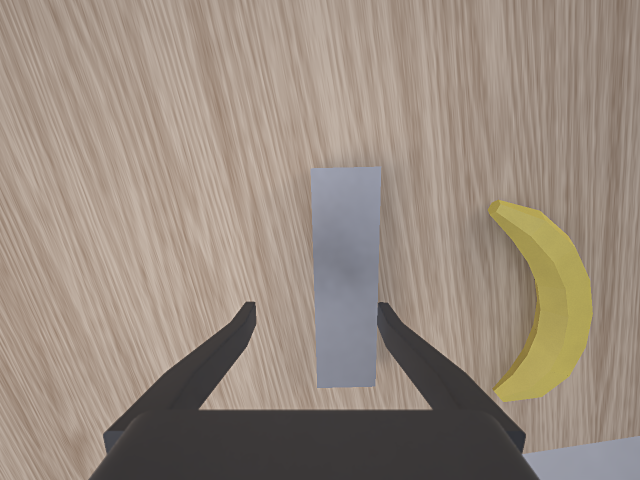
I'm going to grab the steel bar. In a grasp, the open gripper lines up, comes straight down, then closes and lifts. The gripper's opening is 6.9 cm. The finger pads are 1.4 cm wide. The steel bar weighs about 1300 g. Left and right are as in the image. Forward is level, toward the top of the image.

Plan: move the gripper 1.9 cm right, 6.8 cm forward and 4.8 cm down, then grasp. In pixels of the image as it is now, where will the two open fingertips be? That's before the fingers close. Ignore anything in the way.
(294, 187) and (396, 188)

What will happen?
It swings in the fingers, since they grip too far from its center of mass.

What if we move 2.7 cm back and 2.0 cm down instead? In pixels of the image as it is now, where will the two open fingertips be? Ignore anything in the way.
(264, 335) and (369, 335)

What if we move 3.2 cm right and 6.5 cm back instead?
(313, 407) and (424, 408)

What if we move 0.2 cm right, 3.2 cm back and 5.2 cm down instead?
(275, 318) and (364, 318)

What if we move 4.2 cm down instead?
(268, 284) and (365, 285)

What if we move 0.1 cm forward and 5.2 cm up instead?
(227, 375) and (405, 375)

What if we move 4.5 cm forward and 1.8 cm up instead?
(243, 244) and (389, 245)

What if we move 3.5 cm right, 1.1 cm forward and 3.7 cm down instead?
(317, 272) and (417, 272)
